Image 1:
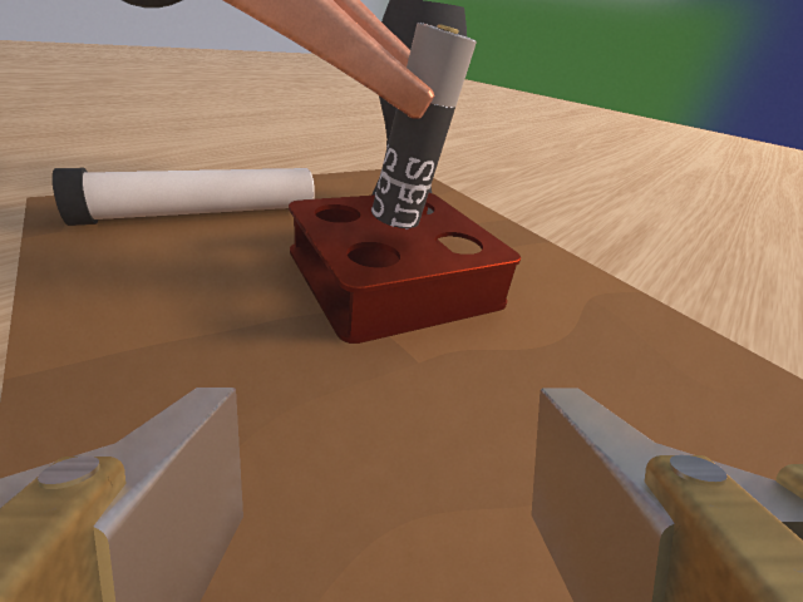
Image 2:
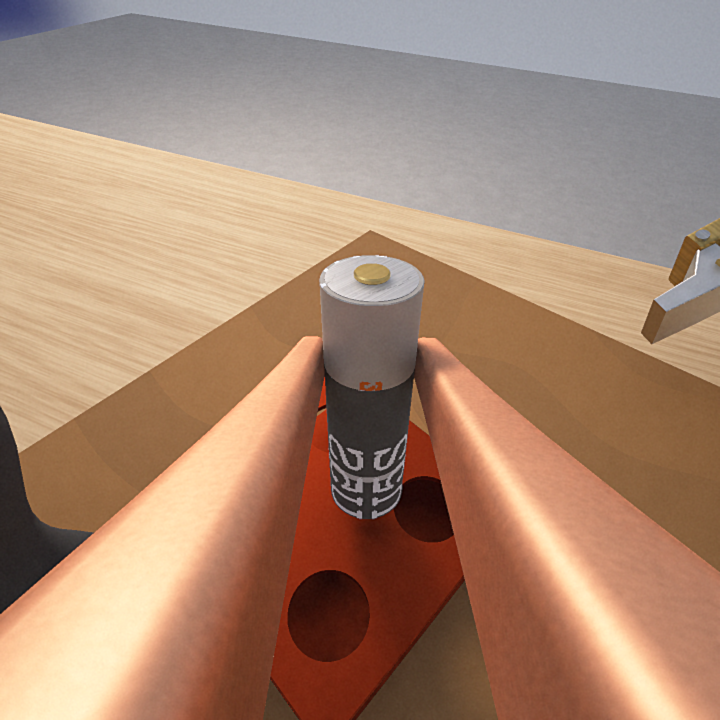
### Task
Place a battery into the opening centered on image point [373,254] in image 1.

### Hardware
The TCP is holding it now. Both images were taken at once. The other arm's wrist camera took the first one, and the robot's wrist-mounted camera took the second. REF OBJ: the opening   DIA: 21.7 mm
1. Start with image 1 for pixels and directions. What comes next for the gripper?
Swing the battery's back end 8° to the left, pivoting on its tip. Shift the battery 7.3 mm to the left and 18.4 mm nearer to the camera. Then push it straight in.
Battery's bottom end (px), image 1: (395, 217)
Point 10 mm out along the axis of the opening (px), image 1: (375, 231)
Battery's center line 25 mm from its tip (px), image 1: (411, 160)
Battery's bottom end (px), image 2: (366, 488)
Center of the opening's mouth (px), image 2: (428, 507)
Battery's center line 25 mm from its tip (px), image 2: (367, 430)
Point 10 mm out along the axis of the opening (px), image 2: (433, 492)
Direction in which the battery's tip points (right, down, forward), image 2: [-0.01, 0.78, 0.62]
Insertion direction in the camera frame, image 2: [-0.04, 0.69, 0.73]
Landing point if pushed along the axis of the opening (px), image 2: (364, 501)
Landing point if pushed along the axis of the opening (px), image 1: (393, 236)
